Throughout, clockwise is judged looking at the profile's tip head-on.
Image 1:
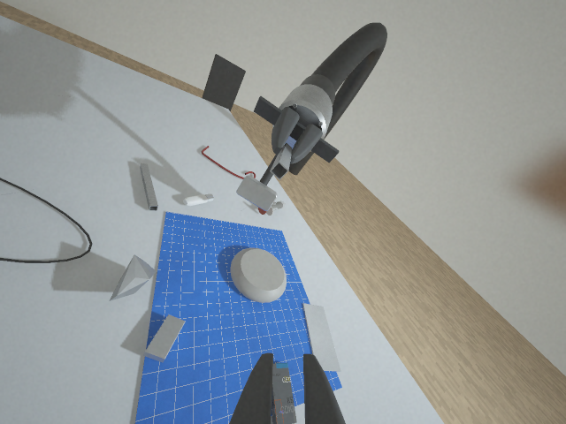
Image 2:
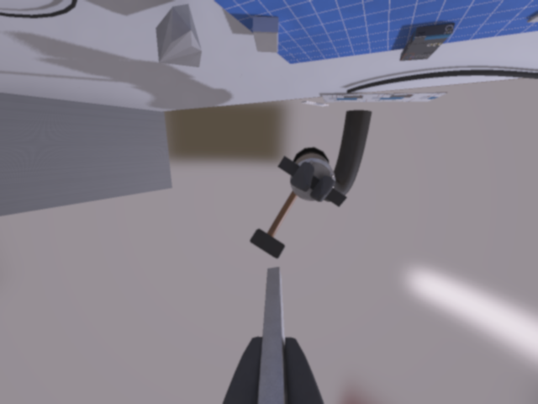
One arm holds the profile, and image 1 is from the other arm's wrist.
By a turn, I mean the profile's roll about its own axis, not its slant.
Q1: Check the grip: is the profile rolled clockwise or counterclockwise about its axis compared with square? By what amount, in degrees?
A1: clockwise, 11°

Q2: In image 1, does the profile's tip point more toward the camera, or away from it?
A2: toward

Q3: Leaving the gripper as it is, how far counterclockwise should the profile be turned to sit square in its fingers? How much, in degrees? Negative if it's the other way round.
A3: +11
